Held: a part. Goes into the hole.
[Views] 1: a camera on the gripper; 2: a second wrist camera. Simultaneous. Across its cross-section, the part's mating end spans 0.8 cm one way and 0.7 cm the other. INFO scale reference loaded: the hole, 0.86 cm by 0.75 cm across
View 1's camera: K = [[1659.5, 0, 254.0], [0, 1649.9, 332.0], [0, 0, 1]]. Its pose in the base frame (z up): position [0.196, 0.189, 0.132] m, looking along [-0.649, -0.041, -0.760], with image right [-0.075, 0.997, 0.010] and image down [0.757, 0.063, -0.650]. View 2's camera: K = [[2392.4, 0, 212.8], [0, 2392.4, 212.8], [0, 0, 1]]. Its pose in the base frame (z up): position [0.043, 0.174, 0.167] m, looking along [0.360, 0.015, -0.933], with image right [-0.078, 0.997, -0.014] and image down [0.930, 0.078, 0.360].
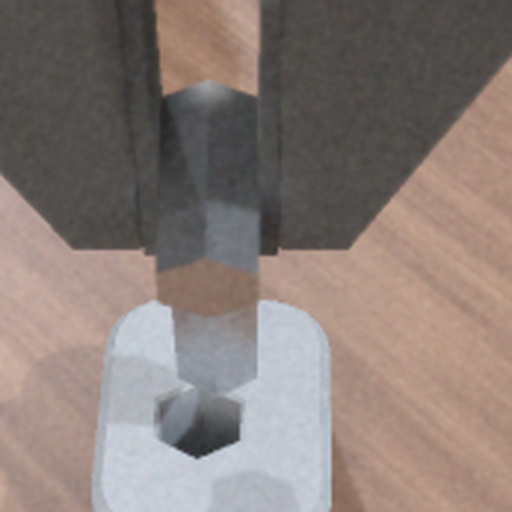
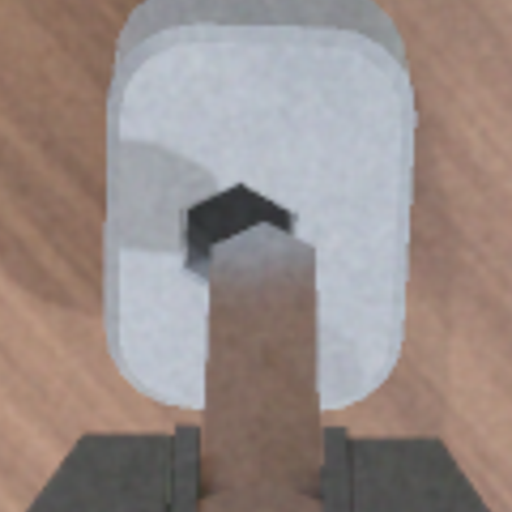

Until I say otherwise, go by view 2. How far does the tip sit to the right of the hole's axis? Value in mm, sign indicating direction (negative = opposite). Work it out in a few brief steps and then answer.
Tip at (263, 268), hole at (237, 242)
Gap along the axis ≈ 7.2 mm
Pushed straight in, it lands at (262, 229)
Its miss has a component of 24.7 px right
Scale that way ≈ 14.32 px/mm
Offset = 24.7 / 14.32 = 1.7 mm
Answer: +1.7
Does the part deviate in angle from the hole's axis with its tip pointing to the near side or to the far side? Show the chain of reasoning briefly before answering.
Tip at (263, 268)
20 mm back along its center line: (260, 455)
If it were straight, that would be at (264, 397)
The difference has a component of 61.8 px to the far side
At about 15.12 px/mm, that's 61.8 / 15.12 = 4.1 mm
Its tail end leans asin(4.1 / 20) = 12° that way, so its tip points to the near side
Answer: near side
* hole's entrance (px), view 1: (199, 418)
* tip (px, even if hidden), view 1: (217, 360)
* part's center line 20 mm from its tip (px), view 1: (212, 240)
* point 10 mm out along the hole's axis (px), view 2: (237, 298)
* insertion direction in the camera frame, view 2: [0.01, -0.36, 0.93]
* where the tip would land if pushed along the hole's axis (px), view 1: (218, 409)
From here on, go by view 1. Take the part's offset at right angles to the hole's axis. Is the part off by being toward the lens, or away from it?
Away from the lens, 1.0 mm.
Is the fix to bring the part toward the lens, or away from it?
Toward the lens, 1.0 mm.
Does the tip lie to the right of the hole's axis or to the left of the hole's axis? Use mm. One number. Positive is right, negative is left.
+1.7
